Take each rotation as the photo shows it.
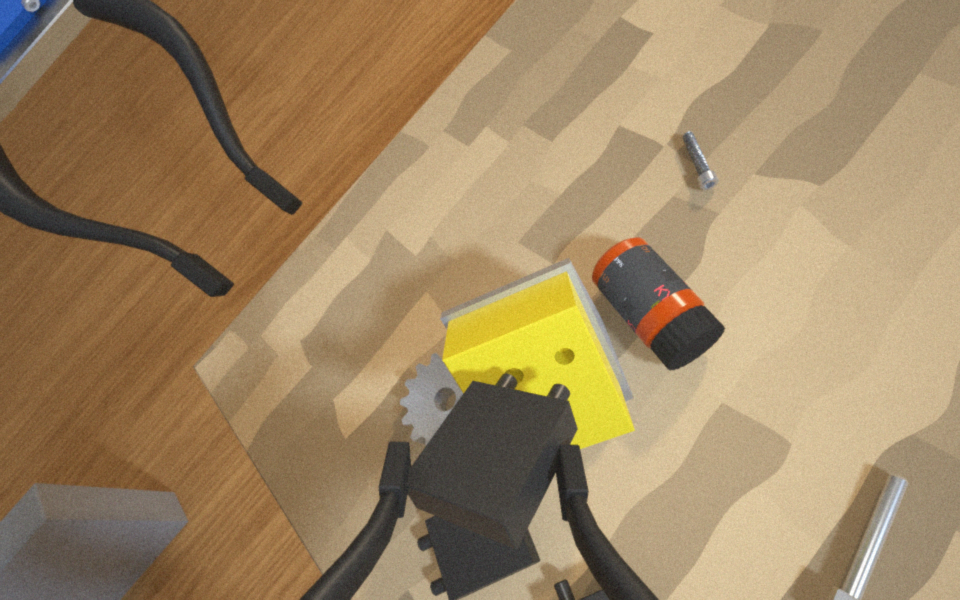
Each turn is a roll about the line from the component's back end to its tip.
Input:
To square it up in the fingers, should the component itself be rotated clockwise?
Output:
yes
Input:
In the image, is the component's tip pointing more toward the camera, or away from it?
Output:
away
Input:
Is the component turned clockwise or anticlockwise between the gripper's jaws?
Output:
anticlockwise
